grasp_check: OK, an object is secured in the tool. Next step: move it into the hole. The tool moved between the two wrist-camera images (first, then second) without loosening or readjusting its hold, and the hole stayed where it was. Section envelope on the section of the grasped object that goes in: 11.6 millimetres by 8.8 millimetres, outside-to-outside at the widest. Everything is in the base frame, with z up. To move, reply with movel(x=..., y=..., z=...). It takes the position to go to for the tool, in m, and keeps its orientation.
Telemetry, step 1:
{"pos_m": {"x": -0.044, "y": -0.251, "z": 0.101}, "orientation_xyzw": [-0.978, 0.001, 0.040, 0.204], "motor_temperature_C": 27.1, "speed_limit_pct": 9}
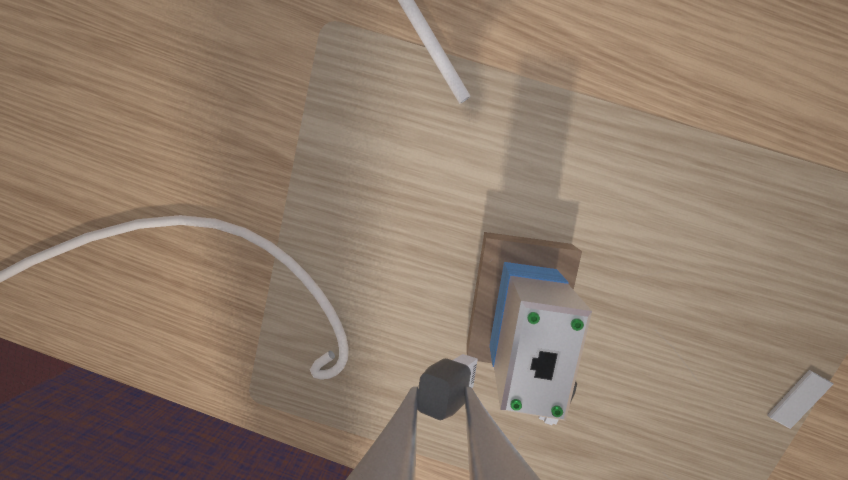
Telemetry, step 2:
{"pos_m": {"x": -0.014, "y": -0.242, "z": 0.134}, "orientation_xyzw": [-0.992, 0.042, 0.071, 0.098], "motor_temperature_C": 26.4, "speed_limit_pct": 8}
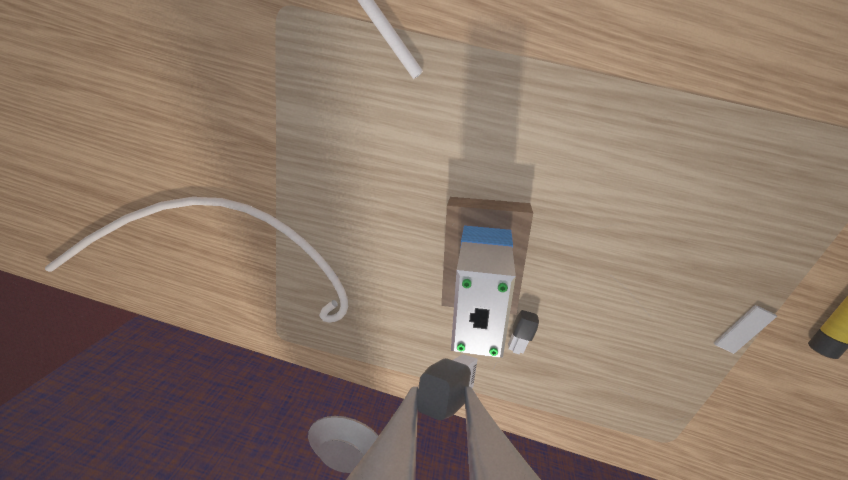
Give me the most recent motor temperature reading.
26.4 C

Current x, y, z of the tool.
{"x": -0.014, "y": -0.242, "z": 0.134}

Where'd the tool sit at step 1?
{"x": -0.044, "y": -0.251, "z": 0.101}

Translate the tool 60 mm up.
movel(x=-0.014, y=-0.242, z=0.194)

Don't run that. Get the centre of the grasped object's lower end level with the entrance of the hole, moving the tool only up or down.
movel(x=-0.014, y=-0.242, z=0.097)
